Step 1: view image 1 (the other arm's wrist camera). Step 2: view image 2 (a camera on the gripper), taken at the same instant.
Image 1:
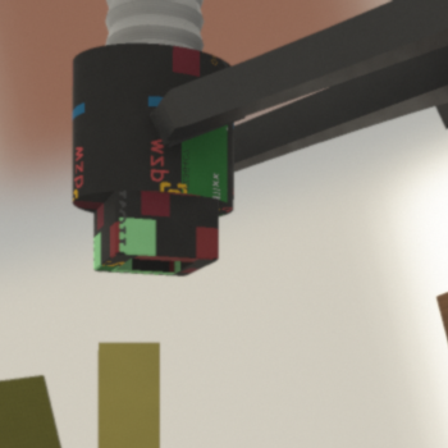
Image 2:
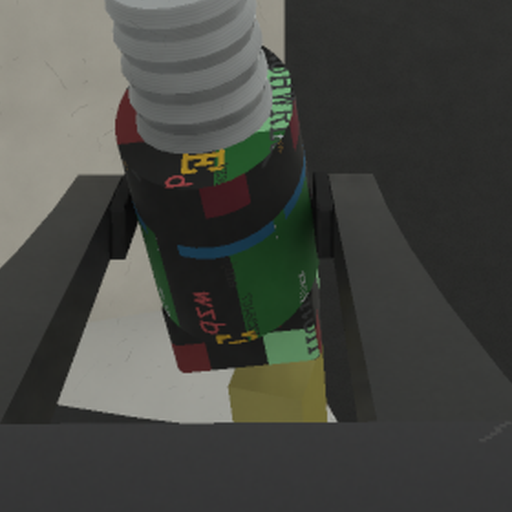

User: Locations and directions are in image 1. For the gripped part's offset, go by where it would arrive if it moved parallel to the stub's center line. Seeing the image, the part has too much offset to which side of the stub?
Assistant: The right

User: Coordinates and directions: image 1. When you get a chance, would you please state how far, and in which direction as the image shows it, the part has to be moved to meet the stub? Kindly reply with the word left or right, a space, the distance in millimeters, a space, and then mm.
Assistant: left 4.7 mm

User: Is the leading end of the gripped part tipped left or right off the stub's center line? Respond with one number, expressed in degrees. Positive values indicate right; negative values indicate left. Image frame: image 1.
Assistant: -0.1

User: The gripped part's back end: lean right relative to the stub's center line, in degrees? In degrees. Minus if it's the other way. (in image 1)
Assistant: 0.1

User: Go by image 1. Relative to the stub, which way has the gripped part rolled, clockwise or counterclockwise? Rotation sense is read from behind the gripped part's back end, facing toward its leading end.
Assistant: Counterclockwise

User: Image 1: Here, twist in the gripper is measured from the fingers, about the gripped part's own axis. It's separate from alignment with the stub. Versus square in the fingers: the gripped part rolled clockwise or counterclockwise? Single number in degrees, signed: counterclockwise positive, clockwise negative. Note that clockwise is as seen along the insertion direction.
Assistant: -0.2

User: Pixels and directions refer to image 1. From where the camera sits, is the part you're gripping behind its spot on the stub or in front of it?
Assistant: In front

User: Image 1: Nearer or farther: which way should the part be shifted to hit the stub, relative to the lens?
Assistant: Farther

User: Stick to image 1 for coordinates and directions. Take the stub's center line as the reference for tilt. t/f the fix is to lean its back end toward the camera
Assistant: false
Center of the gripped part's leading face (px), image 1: x=154, y=266
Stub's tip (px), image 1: x=130, y=347
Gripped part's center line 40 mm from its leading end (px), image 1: x=154, y=59
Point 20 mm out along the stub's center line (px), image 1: x=130, y=247
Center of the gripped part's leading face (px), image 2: x=250, y=314
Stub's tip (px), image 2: x=275, y=364
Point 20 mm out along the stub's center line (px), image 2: x=266, y=272
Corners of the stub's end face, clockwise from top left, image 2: x=251, y=329, x=322, y=342, x=301, y=400, x=227, y=386
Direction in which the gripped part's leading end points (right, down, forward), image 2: [0.14, 0.81, 0.57]
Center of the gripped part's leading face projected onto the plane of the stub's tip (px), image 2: x=259, y=386
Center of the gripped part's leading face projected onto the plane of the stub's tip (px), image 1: x=154, y=346

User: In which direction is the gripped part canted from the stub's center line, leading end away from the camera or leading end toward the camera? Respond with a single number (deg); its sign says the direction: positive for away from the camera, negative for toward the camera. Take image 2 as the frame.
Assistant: -1.5

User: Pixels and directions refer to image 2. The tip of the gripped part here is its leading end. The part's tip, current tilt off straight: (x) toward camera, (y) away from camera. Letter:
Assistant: x
